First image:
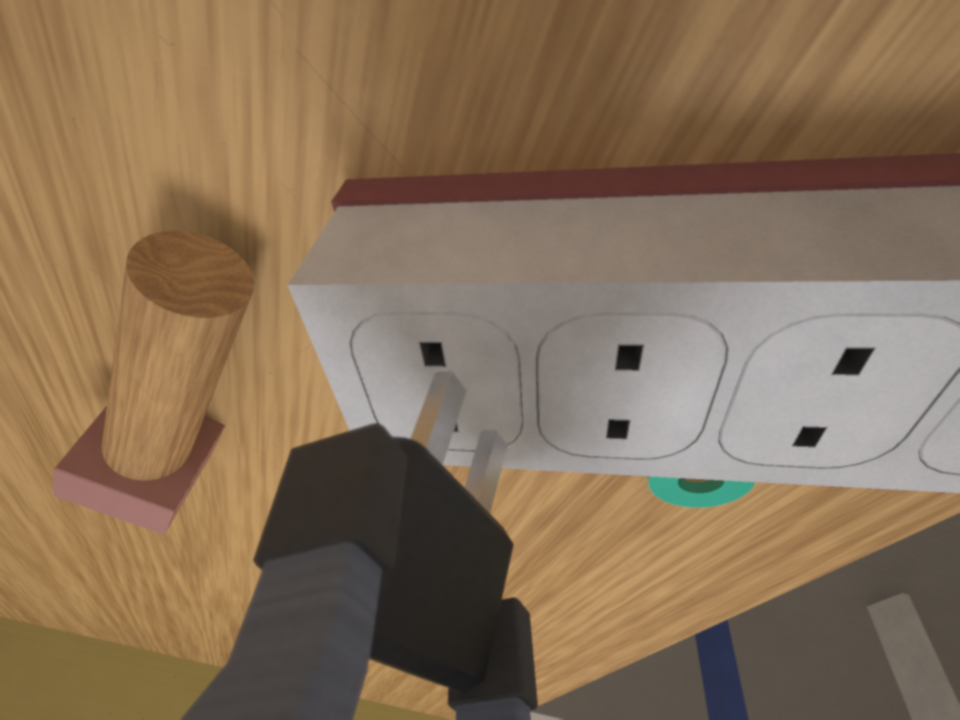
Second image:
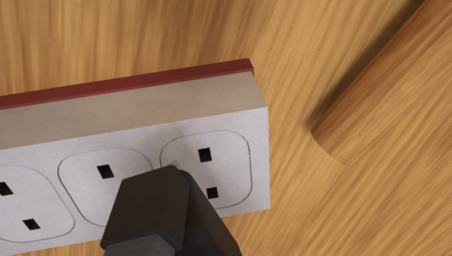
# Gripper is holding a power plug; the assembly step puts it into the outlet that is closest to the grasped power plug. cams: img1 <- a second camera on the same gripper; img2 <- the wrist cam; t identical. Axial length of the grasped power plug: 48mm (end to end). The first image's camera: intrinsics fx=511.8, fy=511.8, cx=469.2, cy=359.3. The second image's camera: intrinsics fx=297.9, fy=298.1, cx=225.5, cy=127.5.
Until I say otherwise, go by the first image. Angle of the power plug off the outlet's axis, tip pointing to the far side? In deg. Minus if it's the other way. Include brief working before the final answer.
If it were straight, the power plug would be seen about 51° from end-on
It's seen about 62° from end-on
Its tail end leans 62 - 51 = 11° to the far side, so its tip points to the near side
Answer: -11
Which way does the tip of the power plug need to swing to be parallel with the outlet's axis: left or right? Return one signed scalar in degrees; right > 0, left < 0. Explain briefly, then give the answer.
Tip at [474, 409]
30 mm back along its center line: [430, 553]
If it were straight, that would be at [452, 546]
The difference has a component of 19.2 px left
At about 5.78 px/mm, that's 19.2 / 5.78 = 3.3 mm
Its tail end leans asin(3.3 / 30) = 6° that way, so its tip points right
Answer: -6
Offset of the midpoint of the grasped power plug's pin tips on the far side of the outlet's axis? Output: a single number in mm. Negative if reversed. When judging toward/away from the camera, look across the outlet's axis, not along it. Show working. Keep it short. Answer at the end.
The first image: tip at [474, 409], outlet at [440, 390]
The second image: tip at [189, 187], outlet at [208, 175]
Let g be the gap along the axis, d the offset away from the first image's camera, and s the offset to the right in the first image
s ≈ 8.0 mm
In the first image it looks 2.3 mm out along the axis: 0.76 g + 0.65 d - 0.03 s = 2.3
In the second image it looks 3.7 mm out along the axis: 0.7 g - 0.7 d - 0.14 s = 3.7
Solving: g = 5.0 mm, d = -1.9 mm
Answer: -1.9
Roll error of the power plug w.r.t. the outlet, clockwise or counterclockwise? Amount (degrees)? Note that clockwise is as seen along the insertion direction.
17° counterclockwise
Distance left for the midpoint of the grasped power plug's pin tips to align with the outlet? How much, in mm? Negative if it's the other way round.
8.0
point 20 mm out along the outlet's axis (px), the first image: [422, 468]
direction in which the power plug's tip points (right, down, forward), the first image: [0.27, -0.80, 0.54]
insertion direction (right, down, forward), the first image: [0.13, -0.70, 0.70]
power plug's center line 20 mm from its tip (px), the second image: [198, 221]
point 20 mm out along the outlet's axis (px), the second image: [213, 214]
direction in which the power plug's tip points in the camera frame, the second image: [-0.27, -0.40, 0.88]
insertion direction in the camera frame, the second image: [-0.13, -0.58, 0.81]
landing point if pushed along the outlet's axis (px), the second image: [188, 178]
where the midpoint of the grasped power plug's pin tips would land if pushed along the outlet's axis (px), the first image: [477, 392]
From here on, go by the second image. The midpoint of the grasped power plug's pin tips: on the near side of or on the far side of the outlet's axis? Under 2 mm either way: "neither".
neither
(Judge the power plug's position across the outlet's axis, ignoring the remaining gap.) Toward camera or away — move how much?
0.7 mm toward the camera.
